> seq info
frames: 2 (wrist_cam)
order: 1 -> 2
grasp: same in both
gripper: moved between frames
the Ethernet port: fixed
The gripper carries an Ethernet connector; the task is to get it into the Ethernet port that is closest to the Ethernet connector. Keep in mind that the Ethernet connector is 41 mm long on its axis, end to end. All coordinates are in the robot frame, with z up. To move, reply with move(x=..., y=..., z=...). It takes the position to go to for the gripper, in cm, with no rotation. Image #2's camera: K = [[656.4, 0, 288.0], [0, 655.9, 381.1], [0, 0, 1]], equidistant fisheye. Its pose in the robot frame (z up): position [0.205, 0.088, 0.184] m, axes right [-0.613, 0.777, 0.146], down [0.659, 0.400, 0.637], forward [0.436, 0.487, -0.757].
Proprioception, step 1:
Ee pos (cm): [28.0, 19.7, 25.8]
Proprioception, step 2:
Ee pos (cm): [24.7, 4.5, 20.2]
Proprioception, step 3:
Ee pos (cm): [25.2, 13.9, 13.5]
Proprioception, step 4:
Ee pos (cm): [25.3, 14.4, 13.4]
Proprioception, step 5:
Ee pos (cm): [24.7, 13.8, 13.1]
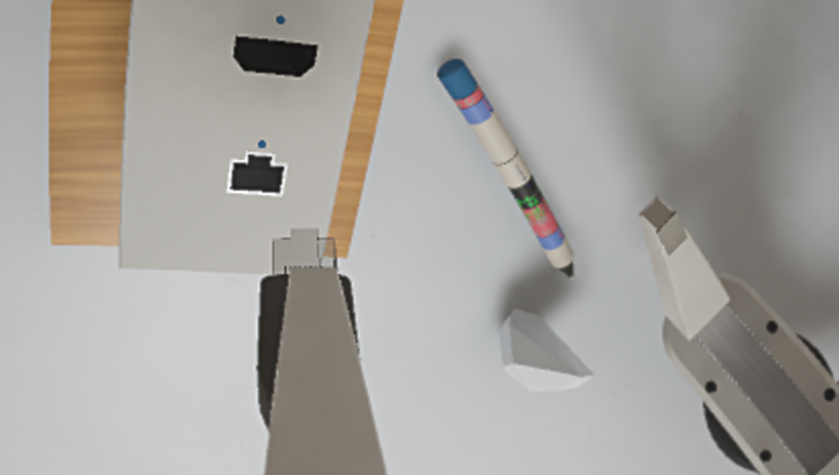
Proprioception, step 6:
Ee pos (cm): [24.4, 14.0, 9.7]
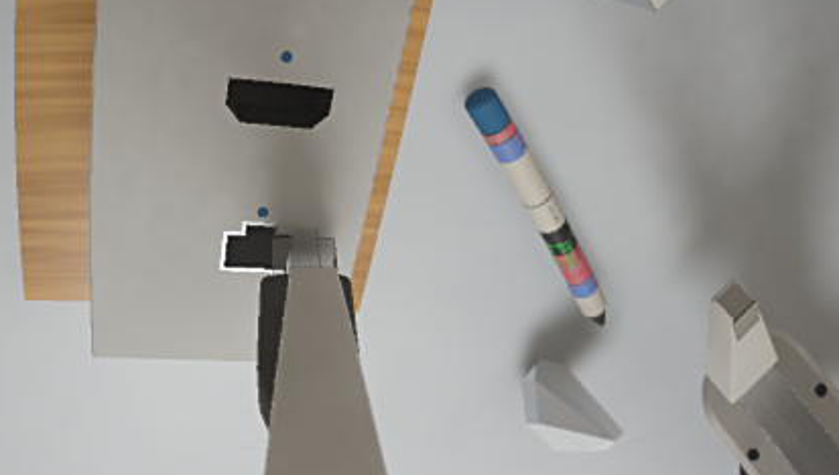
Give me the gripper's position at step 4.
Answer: [25.3, 14.4, 13.4]
